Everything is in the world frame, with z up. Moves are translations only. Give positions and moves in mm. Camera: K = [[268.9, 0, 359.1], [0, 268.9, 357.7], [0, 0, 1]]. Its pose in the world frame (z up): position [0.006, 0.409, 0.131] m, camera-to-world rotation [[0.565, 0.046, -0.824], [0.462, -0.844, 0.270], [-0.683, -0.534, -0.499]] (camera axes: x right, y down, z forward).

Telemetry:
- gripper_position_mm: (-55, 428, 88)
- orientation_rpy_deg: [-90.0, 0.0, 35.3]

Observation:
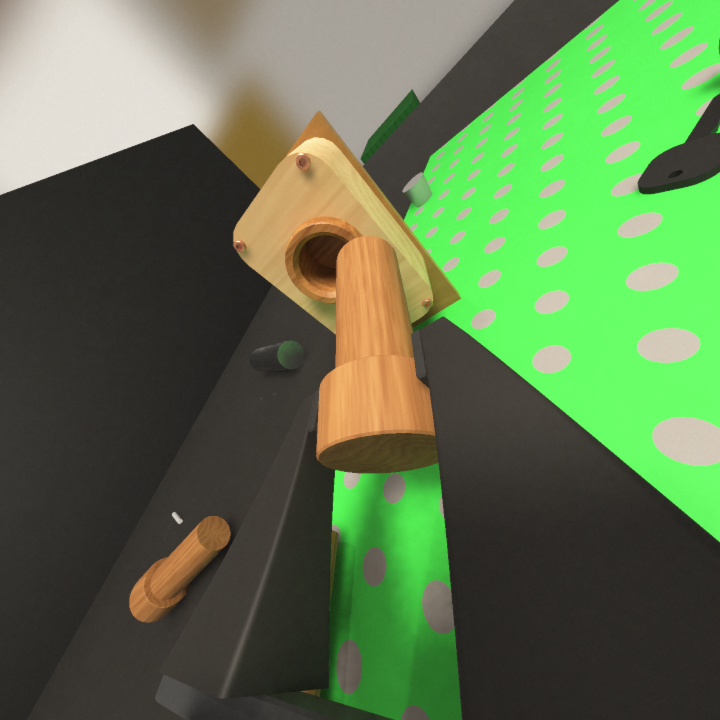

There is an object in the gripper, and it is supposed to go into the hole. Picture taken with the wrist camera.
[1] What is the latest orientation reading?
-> [-90.0, 0.0, 35.3]

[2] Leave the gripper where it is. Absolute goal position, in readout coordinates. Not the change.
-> (-55, 428, 88)

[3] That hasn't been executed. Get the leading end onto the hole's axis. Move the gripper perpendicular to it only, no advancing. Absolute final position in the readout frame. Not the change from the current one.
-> (-67, 420, 97)
